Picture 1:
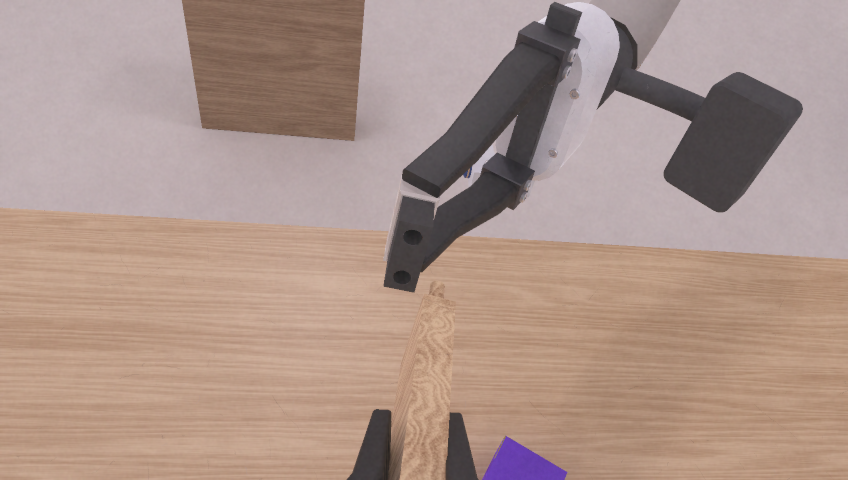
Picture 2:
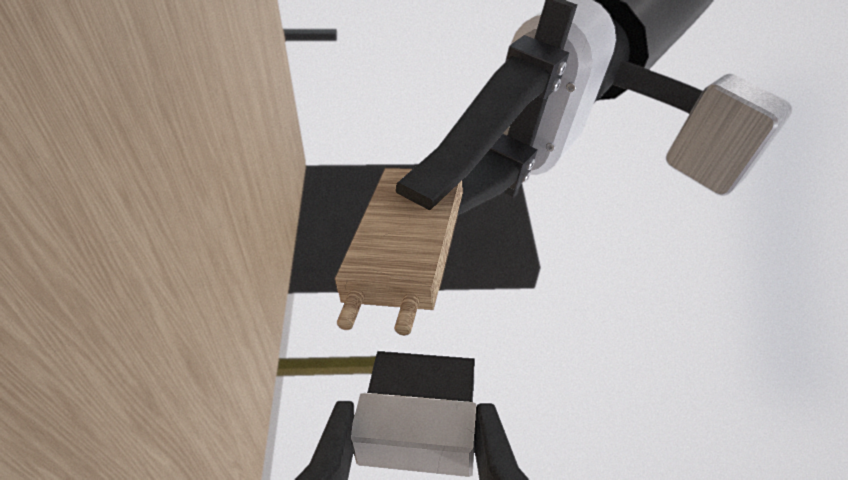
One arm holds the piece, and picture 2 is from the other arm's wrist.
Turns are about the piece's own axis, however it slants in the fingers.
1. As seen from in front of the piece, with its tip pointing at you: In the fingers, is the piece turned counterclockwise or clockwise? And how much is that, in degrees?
counterclockwise, 13°
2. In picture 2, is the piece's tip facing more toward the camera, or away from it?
toward
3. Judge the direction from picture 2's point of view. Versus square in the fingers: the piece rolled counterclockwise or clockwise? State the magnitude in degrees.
counterclockwise, 13°
